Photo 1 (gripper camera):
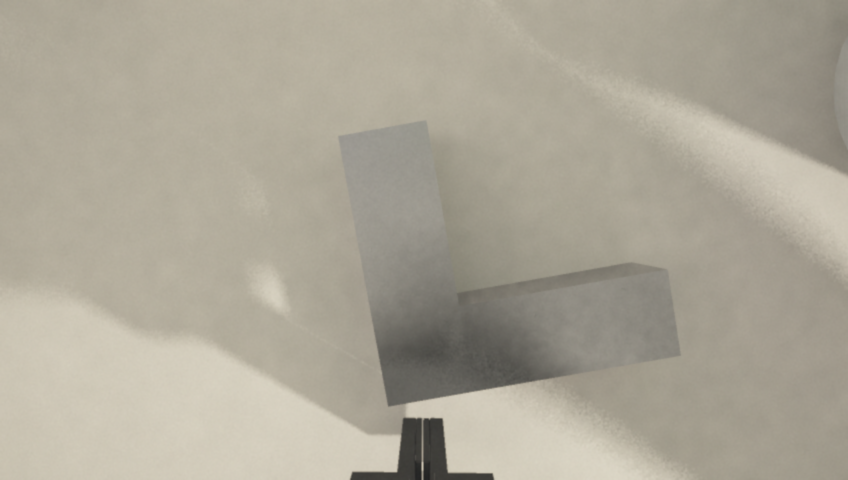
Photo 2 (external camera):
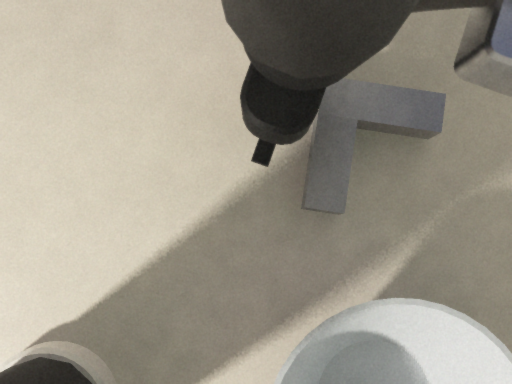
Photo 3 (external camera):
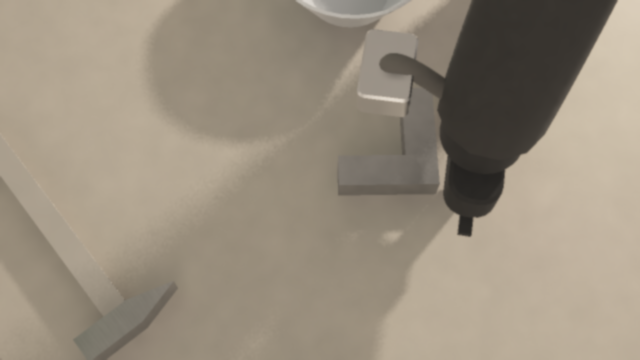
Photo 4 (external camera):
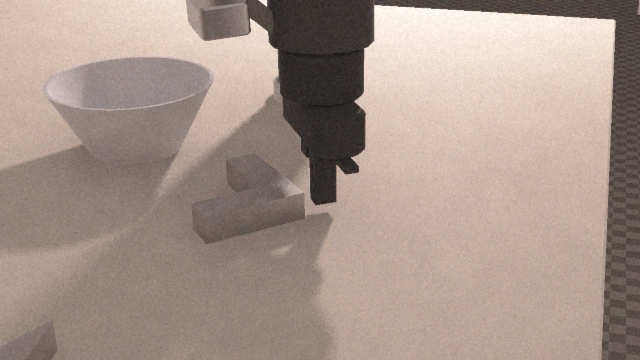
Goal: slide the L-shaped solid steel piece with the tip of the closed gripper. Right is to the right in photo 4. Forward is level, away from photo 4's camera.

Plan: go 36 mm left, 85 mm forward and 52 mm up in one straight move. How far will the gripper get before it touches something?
All the way
